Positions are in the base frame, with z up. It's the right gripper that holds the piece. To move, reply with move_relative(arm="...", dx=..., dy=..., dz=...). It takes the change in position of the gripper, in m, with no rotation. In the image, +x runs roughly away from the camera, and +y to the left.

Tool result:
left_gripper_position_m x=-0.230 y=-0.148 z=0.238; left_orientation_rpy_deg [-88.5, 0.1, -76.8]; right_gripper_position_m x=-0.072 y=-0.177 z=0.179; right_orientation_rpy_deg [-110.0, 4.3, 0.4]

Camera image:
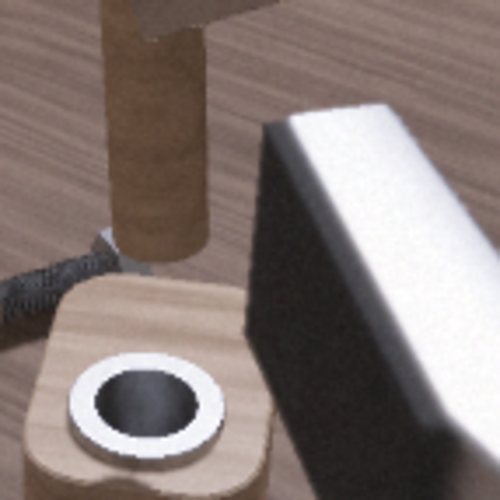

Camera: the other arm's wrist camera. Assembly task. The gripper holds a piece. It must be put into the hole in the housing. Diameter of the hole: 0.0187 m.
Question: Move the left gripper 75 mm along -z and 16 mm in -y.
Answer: move_relative(arm="left", dx=0.000, dy=-0.016, dz=-0.075)
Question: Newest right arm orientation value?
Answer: [-110.0, 4.3, 0.4]
